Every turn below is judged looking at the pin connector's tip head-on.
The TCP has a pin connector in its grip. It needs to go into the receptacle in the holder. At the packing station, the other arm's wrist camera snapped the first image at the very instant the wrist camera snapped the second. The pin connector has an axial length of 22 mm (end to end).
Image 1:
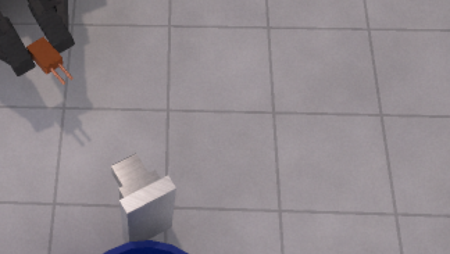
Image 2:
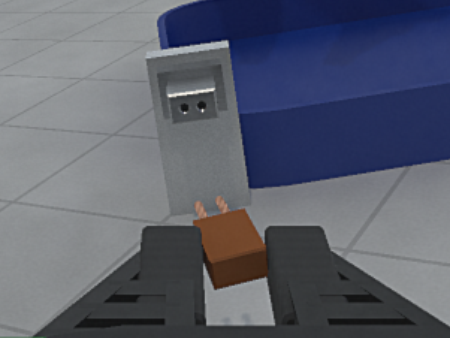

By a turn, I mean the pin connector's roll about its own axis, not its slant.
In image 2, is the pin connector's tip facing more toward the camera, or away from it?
away
